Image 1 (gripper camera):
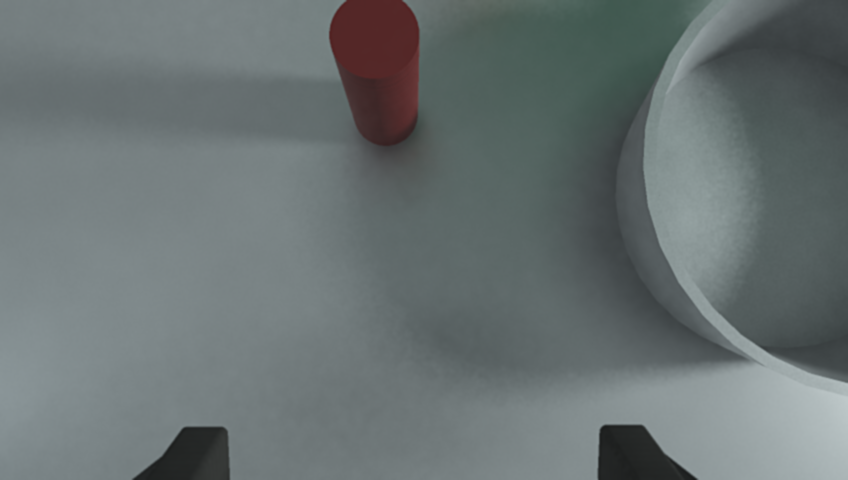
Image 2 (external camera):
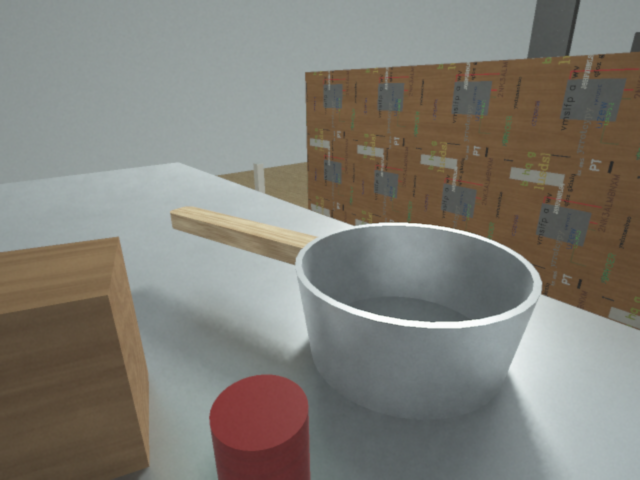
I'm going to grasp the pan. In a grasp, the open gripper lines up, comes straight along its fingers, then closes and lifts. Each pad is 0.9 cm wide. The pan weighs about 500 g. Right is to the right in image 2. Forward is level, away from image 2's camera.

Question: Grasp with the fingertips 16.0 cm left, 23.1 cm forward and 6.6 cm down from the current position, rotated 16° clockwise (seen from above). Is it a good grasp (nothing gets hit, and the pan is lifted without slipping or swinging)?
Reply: No
